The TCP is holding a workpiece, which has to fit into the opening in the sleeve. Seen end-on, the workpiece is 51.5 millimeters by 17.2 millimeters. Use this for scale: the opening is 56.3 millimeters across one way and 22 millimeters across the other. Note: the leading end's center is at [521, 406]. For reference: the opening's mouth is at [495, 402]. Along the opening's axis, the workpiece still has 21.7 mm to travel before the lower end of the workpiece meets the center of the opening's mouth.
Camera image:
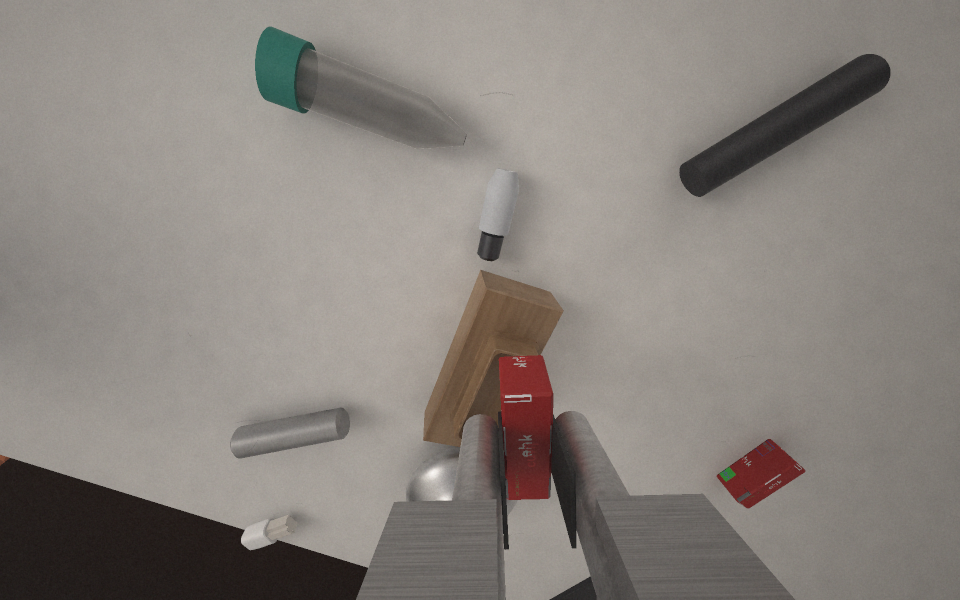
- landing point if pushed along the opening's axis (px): [511, 373]
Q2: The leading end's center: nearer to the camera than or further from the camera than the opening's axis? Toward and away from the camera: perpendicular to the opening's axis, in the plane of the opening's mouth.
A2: nearer
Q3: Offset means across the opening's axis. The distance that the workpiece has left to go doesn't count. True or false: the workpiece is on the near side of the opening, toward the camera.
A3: True
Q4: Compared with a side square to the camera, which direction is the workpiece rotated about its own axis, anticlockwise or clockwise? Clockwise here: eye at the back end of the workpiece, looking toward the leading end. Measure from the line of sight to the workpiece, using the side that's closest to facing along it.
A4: clockwise
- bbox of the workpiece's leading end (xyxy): [501, 355, 540, 450]
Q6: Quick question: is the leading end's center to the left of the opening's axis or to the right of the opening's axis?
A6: right
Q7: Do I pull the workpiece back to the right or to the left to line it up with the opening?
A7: left
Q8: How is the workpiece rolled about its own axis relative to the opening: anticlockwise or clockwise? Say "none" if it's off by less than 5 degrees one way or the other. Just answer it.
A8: anticlockwise
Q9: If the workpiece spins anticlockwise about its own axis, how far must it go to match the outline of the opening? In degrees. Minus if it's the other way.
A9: -24.2
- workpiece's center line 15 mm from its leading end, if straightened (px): [530, 435]
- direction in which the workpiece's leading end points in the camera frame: [0.02, -0.41, 0.91]
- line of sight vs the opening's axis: 43.7 degrees
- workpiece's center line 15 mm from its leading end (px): [525, 434]
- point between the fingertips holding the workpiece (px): [525, 438]
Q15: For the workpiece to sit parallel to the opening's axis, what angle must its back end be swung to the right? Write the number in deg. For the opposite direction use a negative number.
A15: 6.6
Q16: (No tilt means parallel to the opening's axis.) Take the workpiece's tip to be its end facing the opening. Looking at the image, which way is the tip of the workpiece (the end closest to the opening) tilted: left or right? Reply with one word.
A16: right
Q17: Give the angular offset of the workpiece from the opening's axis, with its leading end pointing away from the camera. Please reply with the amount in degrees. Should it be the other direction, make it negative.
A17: 3.5
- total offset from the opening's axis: 18 mm
